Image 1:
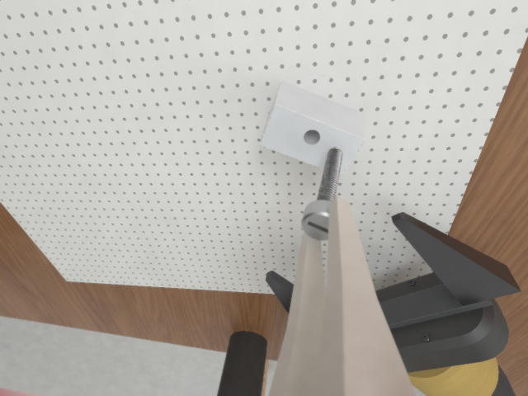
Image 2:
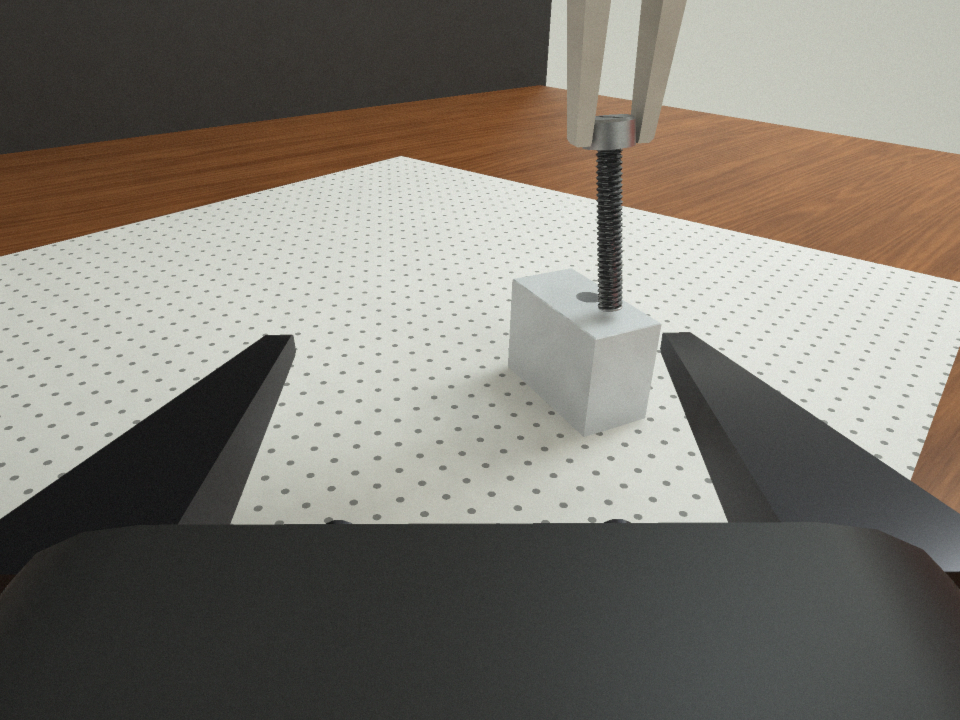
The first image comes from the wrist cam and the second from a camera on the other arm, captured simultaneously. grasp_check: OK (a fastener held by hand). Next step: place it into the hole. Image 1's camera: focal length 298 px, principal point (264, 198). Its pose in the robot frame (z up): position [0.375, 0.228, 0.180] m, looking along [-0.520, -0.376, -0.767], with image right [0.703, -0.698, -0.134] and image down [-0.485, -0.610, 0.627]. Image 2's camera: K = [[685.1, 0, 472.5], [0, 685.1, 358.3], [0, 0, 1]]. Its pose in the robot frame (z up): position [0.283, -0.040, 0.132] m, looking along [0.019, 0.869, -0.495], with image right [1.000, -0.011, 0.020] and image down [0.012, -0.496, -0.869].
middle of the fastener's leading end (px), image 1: (335, 153)
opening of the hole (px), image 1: (311, 137)
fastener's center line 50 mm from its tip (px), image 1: (322, 214)
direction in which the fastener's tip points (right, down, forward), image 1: [0.28, -0.61, 0.74]
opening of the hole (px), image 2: (588, 297)
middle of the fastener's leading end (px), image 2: (610, 308)
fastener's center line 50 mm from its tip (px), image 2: (609, 145)
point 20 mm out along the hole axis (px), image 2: (595, 240)
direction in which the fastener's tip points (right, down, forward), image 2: [0.09, 0.91, 0.40]
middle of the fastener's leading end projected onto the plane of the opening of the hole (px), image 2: (609, 315)
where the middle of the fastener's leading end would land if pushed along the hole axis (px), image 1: (335, 150)
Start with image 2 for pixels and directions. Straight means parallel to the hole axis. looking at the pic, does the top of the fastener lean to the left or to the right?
left
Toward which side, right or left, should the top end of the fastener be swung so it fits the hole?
right
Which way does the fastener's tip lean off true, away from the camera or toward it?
Toward
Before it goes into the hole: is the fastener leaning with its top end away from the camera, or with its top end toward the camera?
away
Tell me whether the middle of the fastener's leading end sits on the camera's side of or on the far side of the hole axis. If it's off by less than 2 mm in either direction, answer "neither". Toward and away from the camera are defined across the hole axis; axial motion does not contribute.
camera's side
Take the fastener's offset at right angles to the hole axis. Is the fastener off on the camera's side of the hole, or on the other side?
the camera's side
